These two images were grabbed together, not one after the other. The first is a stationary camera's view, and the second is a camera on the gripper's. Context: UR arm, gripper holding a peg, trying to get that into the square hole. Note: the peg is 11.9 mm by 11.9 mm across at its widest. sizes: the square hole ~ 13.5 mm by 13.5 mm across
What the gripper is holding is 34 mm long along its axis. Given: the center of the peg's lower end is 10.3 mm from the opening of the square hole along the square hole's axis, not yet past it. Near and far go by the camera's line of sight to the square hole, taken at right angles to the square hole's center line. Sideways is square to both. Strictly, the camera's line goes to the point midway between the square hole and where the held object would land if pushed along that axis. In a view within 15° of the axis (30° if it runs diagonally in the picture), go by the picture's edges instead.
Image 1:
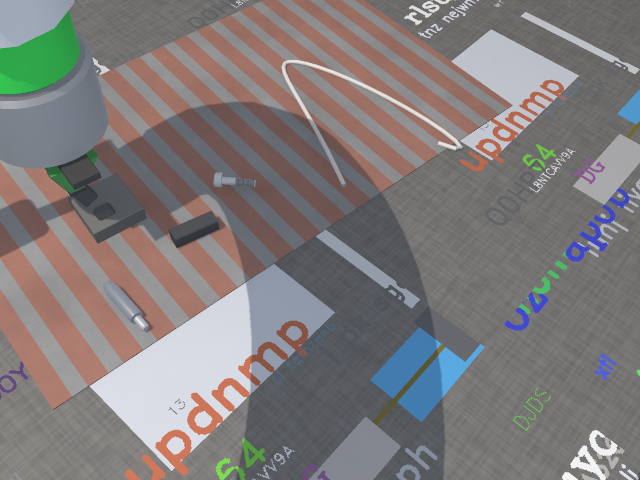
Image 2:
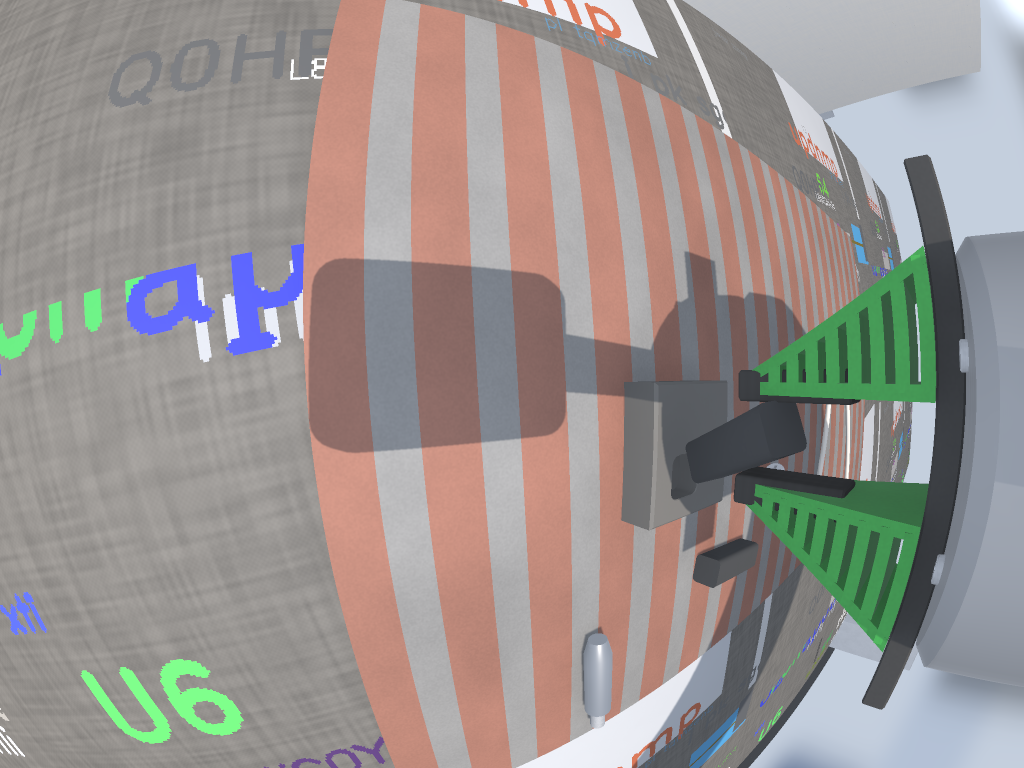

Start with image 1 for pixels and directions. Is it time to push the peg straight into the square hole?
No. Tilt the peg's tail end 26.8° to the right and 18.5° nearer to the camera, pivoting on its tip. Shift the peg 6 mm to the right and 6 mm nearer to the camera. Then slide it straight in.
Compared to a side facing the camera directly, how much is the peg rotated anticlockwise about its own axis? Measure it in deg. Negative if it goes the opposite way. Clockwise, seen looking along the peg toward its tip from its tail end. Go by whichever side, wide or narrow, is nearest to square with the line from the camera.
-7.0
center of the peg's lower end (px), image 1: (90, 199)
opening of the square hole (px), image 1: (104, 211)
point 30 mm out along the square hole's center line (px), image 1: (94, 184)
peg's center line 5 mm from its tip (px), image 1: (85, 194)
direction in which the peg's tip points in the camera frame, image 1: [0.50, 0.56, 0.66]
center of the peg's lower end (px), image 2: (706, 459)
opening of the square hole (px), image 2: (685, 475)
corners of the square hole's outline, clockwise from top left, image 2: (673, 457), (699, 451), (696, 492), (670, 501)
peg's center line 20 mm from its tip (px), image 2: (747, 443)
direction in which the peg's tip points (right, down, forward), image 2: [-0.08, 0.36, 0.93]
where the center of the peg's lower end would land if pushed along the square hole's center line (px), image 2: (678, 455)
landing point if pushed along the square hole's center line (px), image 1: (93, 207)
